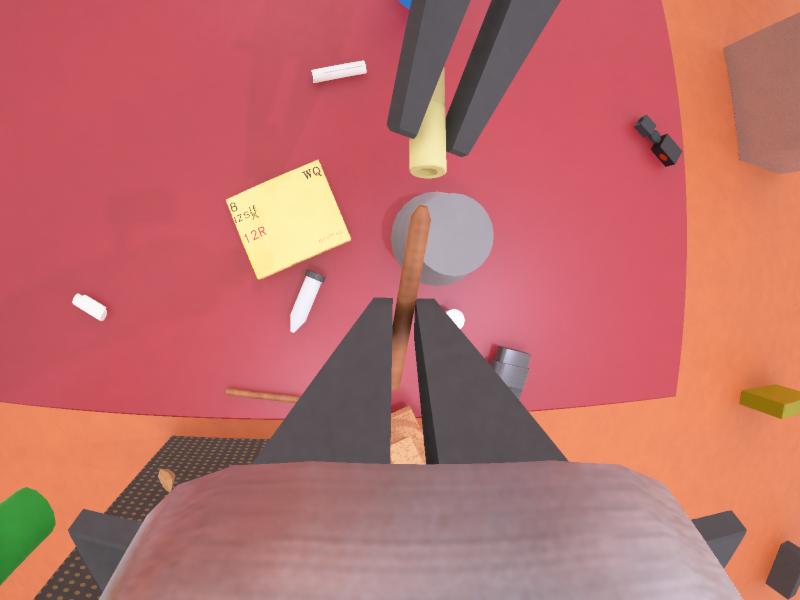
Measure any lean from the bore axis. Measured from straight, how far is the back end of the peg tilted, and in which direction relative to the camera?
31°, away from the camera
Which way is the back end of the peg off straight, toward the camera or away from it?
Away from the camera, by 31°.
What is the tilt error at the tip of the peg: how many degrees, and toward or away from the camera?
31° toward the camera
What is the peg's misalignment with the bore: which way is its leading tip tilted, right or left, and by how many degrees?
Right, 9 degrees
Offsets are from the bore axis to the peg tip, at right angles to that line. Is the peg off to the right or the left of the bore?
It's off to the left.
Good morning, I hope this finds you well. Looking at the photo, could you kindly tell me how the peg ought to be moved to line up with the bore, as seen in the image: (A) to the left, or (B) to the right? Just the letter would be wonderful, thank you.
B
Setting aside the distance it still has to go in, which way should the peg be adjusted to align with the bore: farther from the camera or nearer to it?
Farther
